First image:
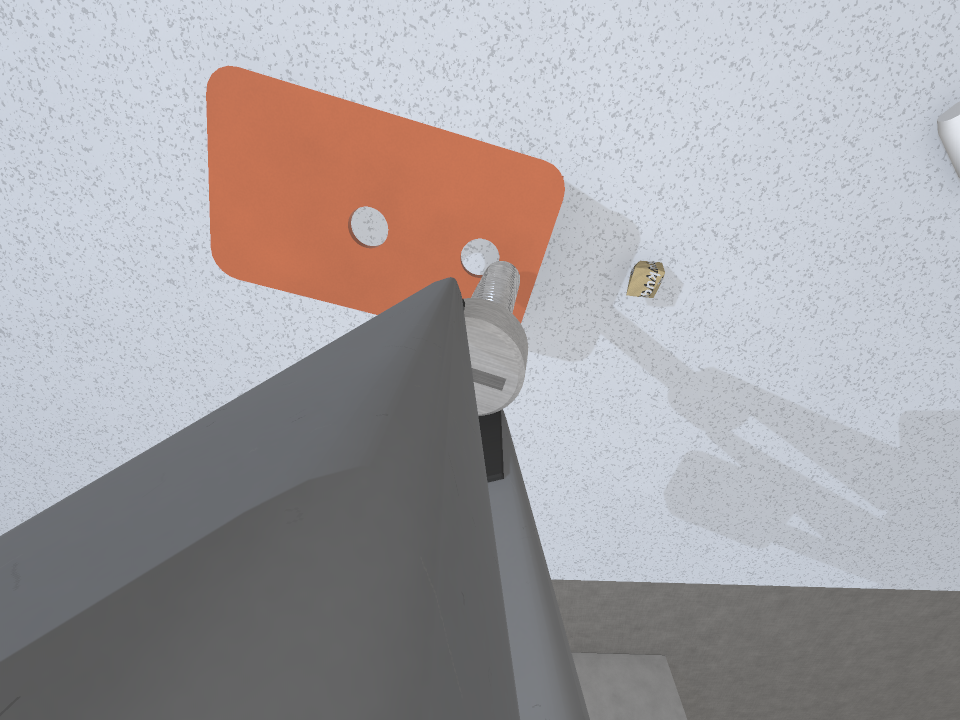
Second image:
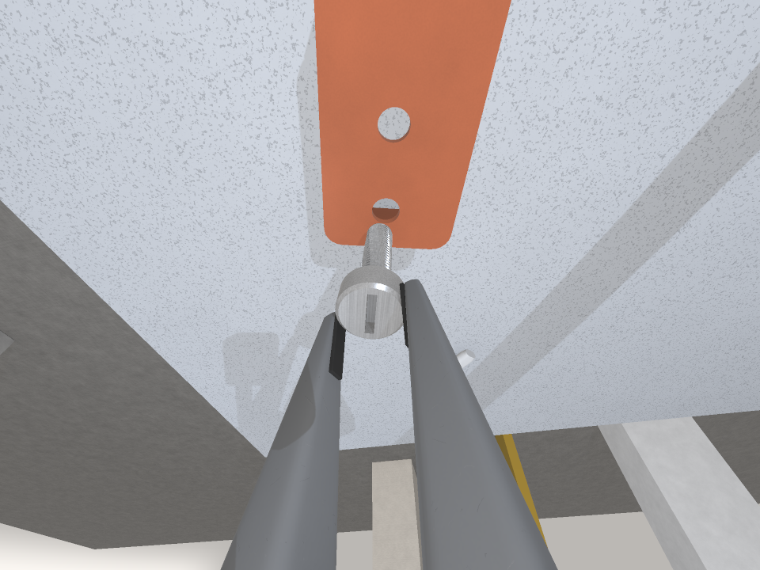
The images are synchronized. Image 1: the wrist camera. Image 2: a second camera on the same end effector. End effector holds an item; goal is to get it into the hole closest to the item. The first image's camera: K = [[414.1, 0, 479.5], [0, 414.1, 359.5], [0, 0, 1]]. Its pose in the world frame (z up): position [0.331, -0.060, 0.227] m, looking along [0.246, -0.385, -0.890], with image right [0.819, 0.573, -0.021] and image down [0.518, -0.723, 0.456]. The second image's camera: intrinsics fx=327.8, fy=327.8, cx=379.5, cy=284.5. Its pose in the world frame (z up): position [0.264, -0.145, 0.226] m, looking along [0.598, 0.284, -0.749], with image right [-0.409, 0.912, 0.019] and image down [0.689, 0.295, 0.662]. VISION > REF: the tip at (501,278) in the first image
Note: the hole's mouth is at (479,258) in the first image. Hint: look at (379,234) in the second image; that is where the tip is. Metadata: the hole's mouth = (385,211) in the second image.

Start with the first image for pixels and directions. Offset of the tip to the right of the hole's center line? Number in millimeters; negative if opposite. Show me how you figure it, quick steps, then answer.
Tip at (501,278), hole at (479,258)
Gap along the axis ≈ 10.0 mm
Pushed straight in, it lands at (501,272)
Its miss has a component of 21.5 px to the right
Scale that way ≈ 2.26 px/mm
Offset = 21.5 / 2.26 = 9.5 mm
Answer: 9.5

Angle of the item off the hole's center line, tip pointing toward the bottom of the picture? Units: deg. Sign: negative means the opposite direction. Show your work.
Tip at (501,278)
50 mm back along its center line: (483,327)
If it were straight, that would be at (505,322)
The difference has a component of 5.8 px toward the bottom of the picture
At about 2.92 px/mm, that's 5.8 / 2.92 = 2.0 mm
Its tail end leans asin(2.0 / 50) = 2° that way, so its tip points toward the top of the picture
Answer: -2

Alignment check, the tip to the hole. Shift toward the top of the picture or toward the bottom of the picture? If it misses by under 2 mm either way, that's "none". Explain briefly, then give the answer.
Tip at (501,278), hole at (479,258)
Gap along the axis ≈ 10.0 mm
Pushed straight in, it lands at (501,272)
Its miss has a component of 13.3 px toward the bottom of the picture
Scale that way ≈ 2.25 px/mm
Offset = 13.3 / 2.25 = 5.9 mm
Answer: up

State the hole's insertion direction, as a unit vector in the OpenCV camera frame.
[0.02, -0.46, 0.89]

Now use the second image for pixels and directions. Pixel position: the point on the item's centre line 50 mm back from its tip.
(374,278)

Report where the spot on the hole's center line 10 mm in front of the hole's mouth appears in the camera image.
(386,219)

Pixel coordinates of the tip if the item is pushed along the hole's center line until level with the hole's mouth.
(379,226)
